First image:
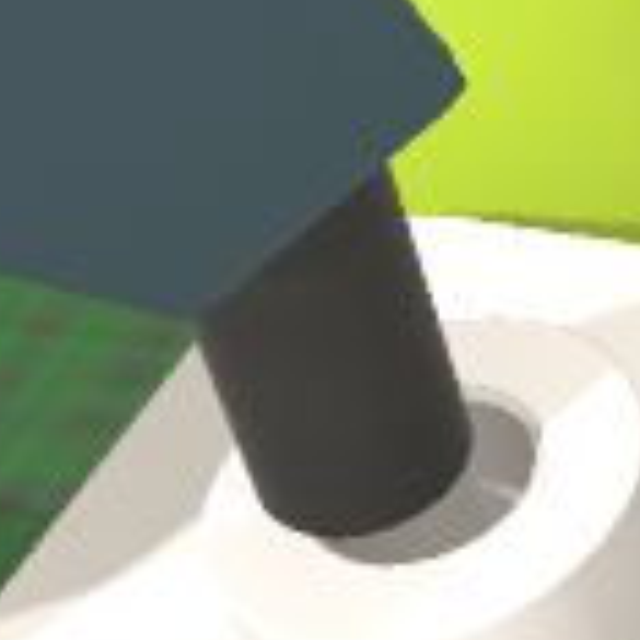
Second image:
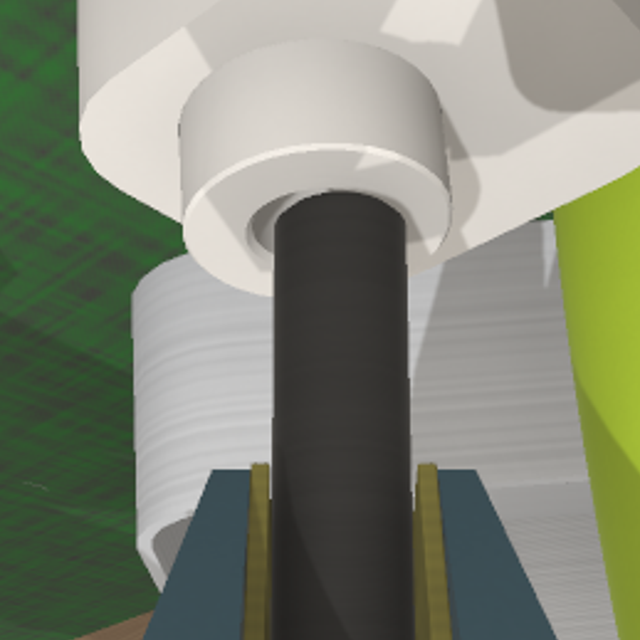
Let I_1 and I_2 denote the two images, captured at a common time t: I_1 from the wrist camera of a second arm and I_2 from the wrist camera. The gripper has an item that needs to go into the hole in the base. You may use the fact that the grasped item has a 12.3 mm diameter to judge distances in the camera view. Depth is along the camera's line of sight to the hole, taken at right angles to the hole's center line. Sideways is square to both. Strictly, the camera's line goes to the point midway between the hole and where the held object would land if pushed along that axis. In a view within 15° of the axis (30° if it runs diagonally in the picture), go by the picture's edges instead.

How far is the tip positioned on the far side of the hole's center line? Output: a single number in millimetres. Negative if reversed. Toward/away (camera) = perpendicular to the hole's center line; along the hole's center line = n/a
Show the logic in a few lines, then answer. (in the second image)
The second image: tip at (340, 221), hole at (318, 231)
The first image: tip at (367, 464), hole at (424, 471)
Let g be the gap along the axis, d the offset away from the second image's camera, and s the offset to the right in the second image
s ≈ 2.1 mm
In the second image it looks -0.8 mm out along the axis: 0.84 g + 0.55 d - 0.01 s = -0.8
In the first image it looks -2.6 mm across the axis (right is positive): 0.99 d - 0.11 s = -2.6
Solving: g = 0.6 mm, d = -2.4 mm
So: -2.4

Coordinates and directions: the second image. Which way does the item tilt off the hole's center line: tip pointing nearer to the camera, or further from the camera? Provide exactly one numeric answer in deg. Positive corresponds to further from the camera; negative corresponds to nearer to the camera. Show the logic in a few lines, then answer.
If it were straight, the item would be seen about 57° from end-on
It's seen about 60° from end-on
Its rear end leans 60 - 57 = 3° further from the camera, so its tip points nearer to the camera
So: -3

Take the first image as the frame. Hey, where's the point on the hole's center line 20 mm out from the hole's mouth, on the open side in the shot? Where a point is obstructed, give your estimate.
(311, 231)

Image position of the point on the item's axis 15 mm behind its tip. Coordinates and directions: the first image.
(305, 289)

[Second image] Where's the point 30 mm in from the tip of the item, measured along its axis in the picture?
(342, 532)

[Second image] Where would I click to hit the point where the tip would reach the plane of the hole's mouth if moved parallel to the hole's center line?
(339, 215)

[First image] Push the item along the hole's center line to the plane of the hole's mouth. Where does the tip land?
(371, 471)
